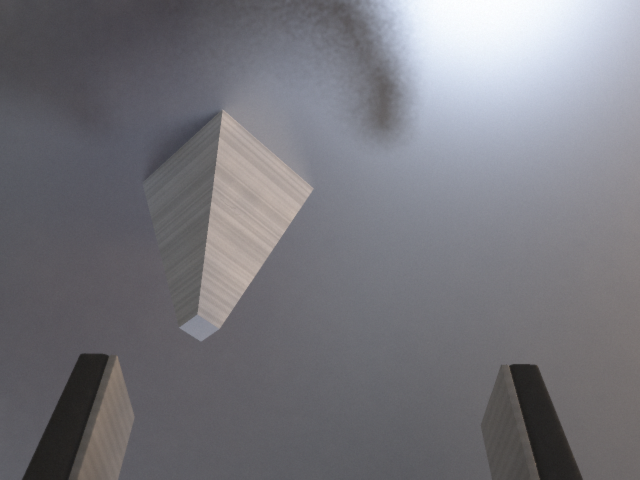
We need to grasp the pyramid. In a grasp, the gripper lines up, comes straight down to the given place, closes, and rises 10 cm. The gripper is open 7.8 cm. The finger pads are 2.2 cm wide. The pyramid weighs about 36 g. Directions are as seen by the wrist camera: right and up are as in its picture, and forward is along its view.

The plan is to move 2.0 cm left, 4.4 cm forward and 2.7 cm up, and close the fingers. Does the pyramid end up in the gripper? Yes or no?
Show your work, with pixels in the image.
Open fingertips: [105, 256] and [379, 263]
Their height above the table: 3.6 cm
Way in: clear.
The fingers overlap it by 2.6 cm from their tips.
Width at the pads: 2.8 cm
Once gripped, the pads press on it about 20° from head-on.
Weight: about 36 g
Center of mass: [221, 221], 0.0 cm horizontally from the middle of where it's gripped
The pads can hold that.
Answer: Yes

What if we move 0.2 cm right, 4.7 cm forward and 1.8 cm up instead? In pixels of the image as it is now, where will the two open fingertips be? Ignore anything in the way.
[182, 286] and [451, 293]

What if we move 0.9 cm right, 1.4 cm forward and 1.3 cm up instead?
[183, 317] and [513, 325]

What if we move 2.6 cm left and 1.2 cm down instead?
[7, 440] and [371, 448]

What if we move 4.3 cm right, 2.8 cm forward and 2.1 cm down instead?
[328, 442] and [627, 449]

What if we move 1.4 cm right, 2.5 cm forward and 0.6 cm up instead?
[213, 338] and [519, 346]

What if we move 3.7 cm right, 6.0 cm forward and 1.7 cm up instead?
[306, 285] and [557, 291]
